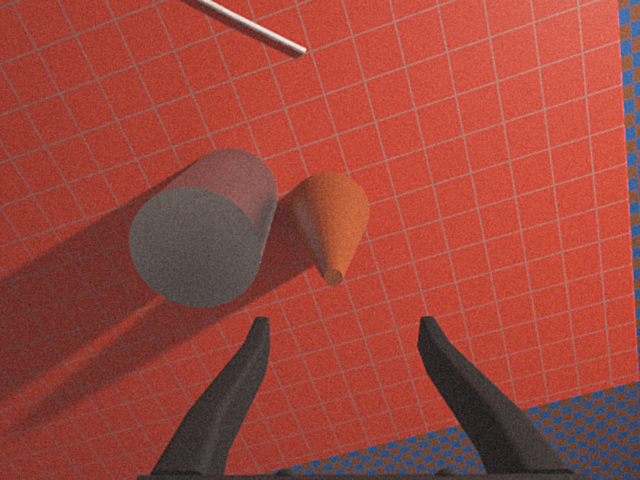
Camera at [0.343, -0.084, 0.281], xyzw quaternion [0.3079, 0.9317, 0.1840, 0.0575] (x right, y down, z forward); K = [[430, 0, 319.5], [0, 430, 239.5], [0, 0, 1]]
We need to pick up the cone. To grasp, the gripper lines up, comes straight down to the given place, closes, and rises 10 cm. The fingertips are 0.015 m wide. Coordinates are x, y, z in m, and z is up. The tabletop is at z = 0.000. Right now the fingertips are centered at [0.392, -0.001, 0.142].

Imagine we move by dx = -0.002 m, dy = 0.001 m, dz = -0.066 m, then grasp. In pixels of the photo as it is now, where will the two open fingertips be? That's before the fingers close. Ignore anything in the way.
[286, 259] and [394, 259]

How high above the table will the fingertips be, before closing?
0.076 m

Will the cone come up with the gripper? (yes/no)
yes

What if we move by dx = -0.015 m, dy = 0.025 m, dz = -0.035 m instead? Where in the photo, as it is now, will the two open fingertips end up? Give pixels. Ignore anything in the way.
[336, 311] and [457, 311]

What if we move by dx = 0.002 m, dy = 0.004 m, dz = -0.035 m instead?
[280, 296] and [403, 296]

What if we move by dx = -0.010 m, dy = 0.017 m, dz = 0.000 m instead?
[317, 349] and [463, 349]

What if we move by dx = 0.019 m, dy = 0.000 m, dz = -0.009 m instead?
[236, 344] and [374, 344]

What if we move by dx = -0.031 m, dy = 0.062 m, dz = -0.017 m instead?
[414, 370] and [540, 369]

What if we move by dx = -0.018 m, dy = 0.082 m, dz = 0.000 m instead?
[422, 440] and [554, 439]

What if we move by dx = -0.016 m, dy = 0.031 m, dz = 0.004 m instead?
[350, 373] and [497, 372]
